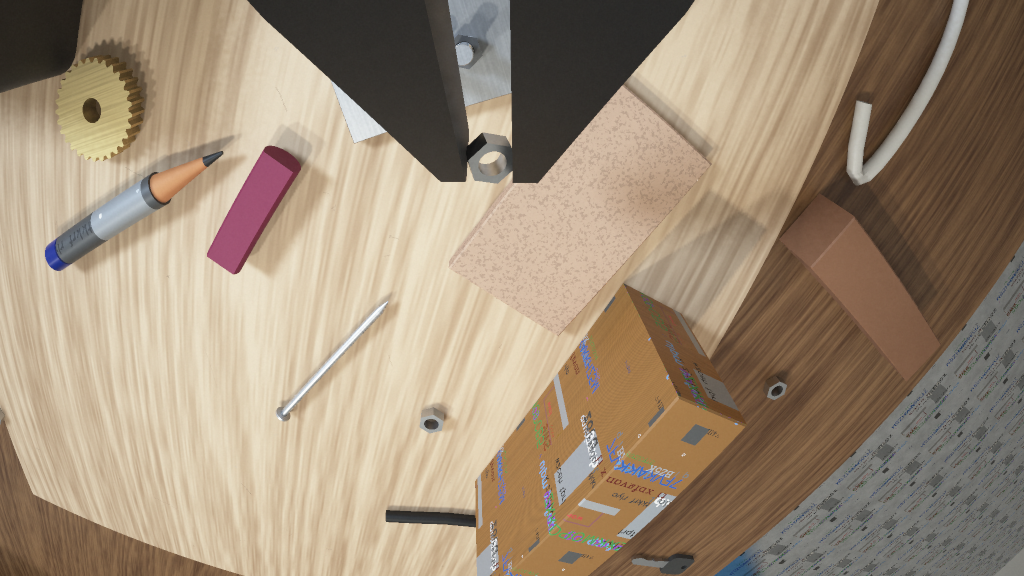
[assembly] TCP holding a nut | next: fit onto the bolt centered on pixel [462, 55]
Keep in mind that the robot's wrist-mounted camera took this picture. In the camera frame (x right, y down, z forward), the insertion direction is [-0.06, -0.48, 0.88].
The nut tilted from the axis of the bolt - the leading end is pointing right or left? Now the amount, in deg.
Left, 11°
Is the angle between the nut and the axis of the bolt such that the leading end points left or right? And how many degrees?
Left, 11°
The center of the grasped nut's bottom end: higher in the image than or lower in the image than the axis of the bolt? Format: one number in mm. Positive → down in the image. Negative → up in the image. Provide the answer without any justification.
19.9
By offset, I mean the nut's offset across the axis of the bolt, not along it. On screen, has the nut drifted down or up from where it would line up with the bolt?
Down
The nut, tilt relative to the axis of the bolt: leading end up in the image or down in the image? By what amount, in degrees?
Up, 17°
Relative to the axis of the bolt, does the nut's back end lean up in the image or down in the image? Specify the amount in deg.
Down, 17°
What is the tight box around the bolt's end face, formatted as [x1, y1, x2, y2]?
[451, 44, 473, 65]
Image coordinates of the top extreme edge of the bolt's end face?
(462, 44)
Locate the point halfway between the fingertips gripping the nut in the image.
(490, 158)
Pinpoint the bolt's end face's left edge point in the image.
(451, 55)
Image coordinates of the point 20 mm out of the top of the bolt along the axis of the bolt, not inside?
(460, 60)
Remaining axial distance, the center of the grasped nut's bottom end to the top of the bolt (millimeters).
Unclear from nearly end-on: roughly 26 to 42 mm. A look from the side would settle it.
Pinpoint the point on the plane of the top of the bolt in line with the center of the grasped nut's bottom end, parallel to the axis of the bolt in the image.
(485, 126)
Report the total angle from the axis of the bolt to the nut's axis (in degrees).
21°
